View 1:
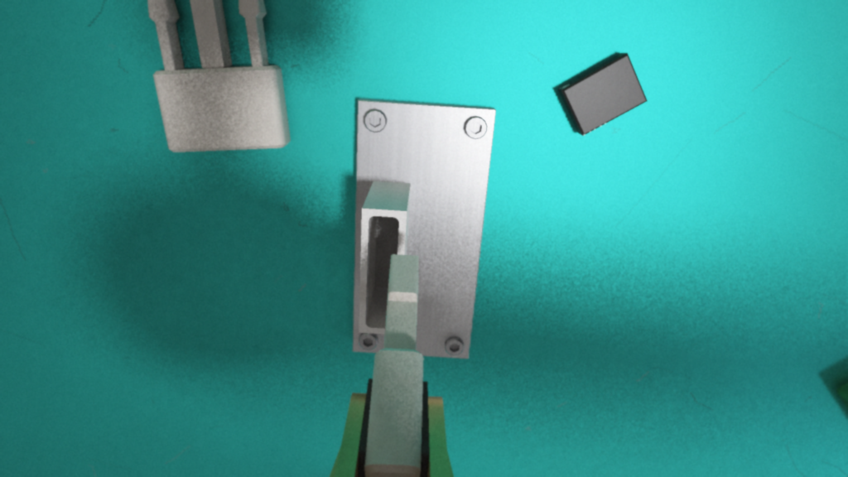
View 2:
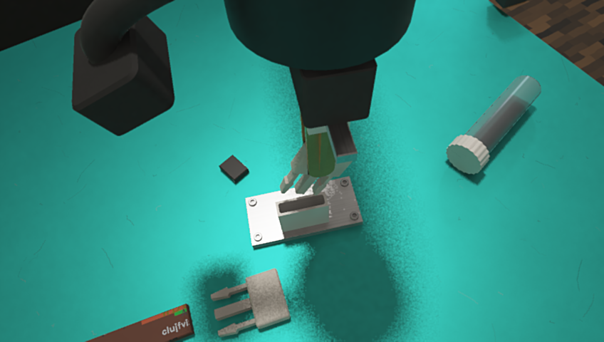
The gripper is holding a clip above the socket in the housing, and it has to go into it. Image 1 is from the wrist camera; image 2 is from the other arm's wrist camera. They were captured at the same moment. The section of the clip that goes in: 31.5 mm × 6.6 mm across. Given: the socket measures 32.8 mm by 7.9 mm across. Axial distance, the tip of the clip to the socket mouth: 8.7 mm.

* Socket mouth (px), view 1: [381, 274]
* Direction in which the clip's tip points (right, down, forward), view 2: [-0.43, 0.56, 0.70]
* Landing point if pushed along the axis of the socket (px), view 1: [404, 275]
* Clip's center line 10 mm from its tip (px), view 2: [304, 182]
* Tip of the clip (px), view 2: [298, 190]
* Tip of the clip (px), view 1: [403, 289]
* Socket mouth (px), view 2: [301, 203]
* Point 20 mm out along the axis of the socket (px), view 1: [374, 309]

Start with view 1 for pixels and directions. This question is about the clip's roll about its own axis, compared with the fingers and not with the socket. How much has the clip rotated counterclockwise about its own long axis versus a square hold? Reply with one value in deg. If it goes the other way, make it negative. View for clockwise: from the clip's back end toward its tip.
0

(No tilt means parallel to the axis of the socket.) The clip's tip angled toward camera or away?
toward
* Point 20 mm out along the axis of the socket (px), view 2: [299, 190]
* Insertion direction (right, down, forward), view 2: [0.05, 0.51, 0.86]
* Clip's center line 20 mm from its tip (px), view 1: [399, 362]
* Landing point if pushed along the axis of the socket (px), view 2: [299, 196]
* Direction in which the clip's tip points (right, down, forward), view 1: [0.02, -0.76, 0.65]

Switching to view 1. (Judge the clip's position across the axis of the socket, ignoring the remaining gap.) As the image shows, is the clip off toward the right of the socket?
Yes

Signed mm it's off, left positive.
-6 mm
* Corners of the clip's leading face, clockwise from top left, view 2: [279, 185], [315, 187], [317, 195], [281, 193]

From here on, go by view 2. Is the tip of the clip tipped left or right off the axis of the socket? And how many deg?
29° left

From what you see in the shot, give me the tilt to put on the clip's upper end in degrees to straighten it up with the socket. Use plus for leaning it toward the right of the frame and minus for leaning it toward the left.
-29°
